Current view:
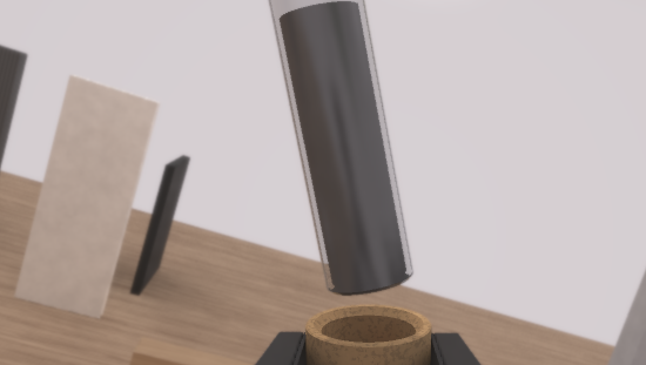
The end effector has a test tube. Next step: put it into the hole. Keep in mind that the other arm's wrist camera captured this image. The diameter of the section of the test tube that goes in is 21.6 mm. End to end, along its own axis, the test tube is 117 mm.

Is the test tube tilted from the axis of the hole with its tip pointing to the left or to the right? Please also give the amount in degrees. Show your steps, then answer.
Tip at [370, 283]
50 mm back along its center line: [331, 76]
If it were straight, that would be at [371, 72]
The difference has a component of 40.2 px to the left
At about 4.35 px/mm, that's 40.2 / 4.35 = 9.2 mm
Its rear end leans asin(9.2 / 50) = 11° that way, so its tip points to the right
Answer: Right, 11°
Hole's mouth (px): [368, 322]
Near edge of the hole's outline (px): [368, 339]
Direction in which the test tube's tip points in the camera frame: [0.18, 0.97, 0.15]
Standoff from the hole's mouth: 10.9 mm
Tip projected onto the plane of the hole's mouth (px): [370, 326]
